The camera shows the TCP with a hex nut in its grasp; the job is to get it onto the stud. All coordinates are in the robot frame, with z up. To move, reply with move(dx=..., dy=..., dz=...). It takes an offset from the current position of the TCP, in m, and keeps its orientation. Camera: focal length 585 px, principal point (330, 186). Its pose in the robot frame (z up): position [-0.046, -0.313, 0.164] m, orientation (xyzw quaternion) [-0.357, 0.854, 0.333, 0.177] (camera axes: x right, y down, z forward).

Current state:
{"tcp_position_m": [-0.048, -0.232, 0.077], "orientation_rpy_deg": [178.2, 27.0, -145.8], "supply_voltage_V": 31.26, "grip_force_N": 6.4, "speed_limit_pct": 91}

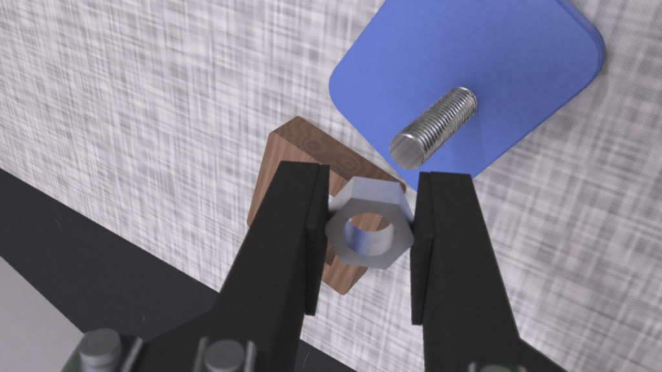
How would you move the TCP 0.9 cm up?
move(dx=0.000, dy=0.000, dz=0.009)

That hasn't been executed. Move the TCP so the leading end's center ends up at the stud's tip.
move(dx=0.004, dy=0.002, dz=-0.026)
